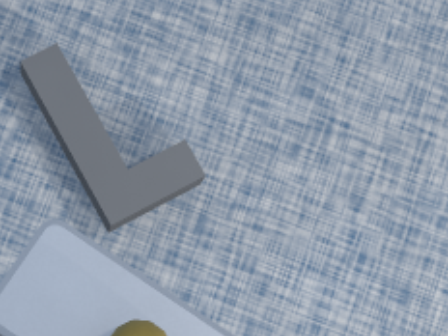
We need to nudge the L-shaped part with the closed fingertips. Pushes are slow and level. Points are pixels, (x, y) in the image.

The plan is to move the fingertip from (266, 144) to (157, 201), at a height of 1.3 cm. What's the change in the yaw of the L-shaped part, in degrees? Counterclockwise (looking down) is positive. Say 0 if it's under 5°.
-24

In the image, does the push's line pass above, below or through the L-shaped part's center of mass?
Below it

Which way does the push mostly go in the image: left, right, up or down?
left
